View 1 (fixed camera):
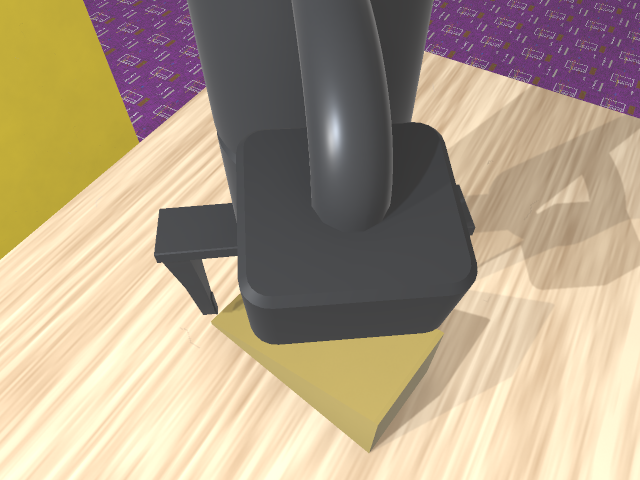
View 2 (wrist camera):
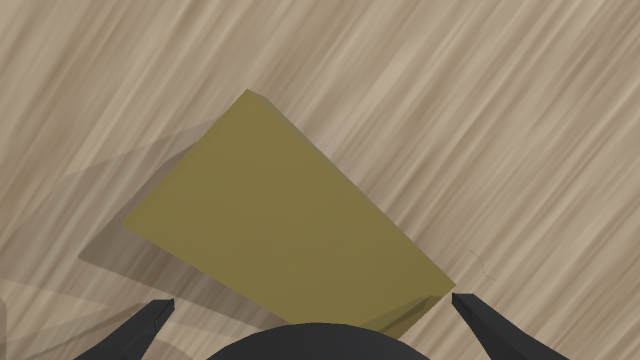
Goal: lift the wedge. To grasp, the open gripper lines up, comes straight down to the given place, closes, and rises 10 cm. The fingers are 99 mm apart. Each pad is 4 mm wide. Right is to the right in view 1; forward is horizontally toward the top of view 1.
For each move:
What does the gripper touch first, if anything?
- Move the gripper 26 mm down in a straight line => The wedge
